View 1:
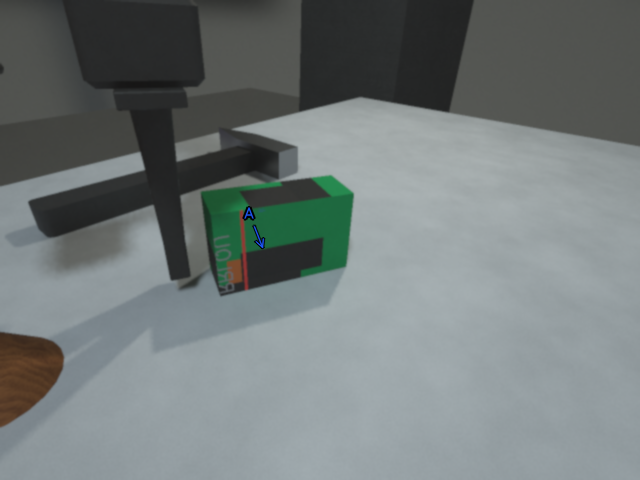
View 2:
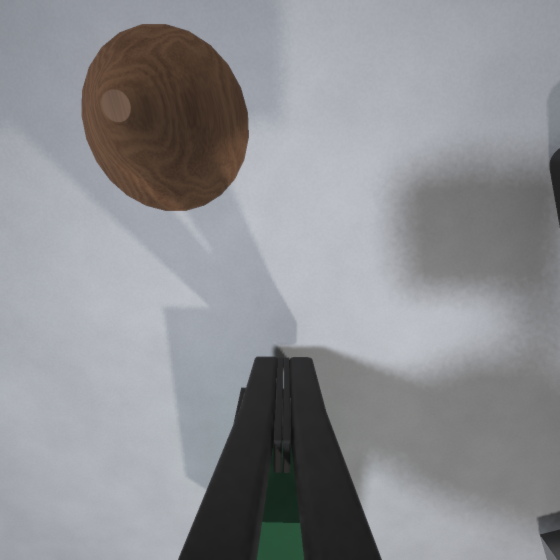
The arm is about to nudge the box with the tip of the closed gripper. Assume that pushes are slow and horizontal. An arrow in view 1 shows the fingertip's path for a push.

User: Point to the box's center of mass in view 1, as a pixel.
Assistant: [279, 232]
